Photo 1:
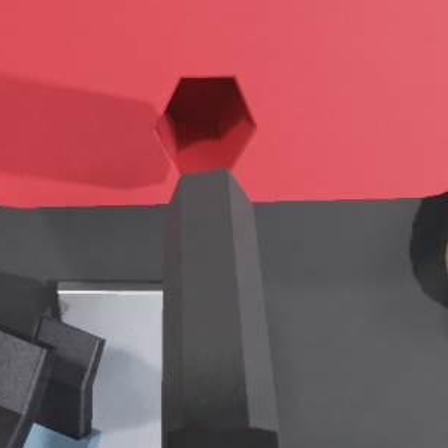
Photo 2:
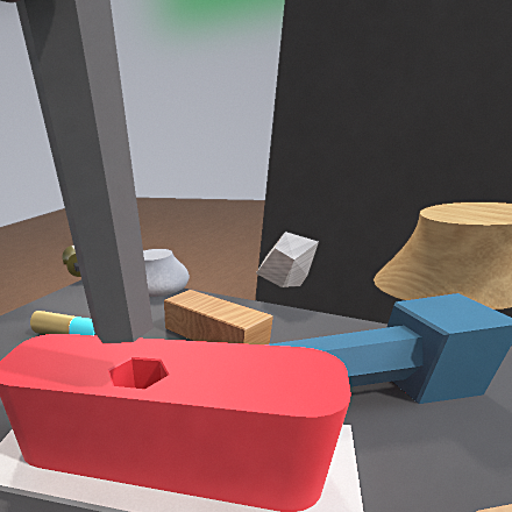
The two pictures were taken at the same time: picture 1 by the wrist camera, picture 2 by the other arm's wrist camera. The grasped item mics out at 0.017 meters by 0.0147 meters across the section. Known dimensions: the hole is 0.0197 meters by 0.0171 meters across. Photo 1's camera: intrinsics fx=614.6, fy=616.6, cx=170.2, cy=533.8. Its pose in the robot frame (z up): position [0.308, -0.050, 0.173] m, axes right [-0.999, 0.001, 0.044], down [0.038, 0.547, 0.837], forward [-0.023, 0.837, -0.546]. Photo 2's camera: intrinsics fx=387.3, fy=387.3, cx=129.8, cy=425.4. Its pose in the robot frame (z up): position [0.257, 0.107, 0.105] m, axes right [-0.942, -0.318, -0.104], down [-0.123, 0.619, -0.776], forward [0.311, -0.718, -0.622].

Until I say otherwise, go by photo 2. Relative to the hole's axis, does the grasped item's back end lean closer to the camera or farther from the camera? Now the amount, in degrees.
1.2 degrees closer
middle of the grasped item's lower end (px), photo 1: [207, 209]

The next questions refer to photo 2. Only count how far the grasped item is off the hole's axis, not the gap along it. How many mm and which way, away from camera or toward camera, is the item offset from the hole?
6 mm toward the camera.
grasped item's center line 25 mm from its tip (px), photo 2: [105, 234]
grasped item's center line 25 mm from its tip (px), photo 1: [212, 297]
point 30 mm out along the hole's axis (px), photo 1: [218, 214]
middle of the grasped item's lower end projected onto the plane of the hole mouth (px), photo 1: [201, 163]
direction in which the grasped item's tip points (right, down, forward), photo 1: [0.00, -0.86, 0.51]
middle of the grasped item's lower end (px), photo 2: [123, 330]

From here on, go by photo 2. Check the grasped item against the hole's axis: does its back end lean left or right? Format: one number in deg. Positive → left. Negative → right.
3.2

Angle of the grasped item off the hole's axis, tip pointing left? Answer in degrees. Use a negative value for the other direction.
-3.2
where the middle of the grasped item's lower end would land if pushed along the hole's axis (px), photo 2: [129, 382]
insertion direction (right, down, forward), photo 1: [-0.04, -0.84, 0.55]

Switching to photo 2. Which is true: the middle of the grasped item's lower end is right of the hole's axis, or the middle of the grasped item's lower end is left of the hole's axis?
left

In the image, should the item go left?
No
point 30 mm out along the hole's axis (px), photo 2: [127, 276]
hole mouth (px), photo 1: [205, 129]
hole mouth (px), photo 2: [137, 372]

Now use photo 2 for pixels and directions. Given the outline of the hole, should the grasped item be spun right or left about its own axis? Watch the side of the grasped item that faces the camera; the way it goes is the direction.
left

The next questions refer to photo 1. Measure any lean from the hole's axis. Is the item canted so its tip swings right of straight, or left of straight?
Right

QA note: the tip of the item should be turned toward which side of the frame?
Left
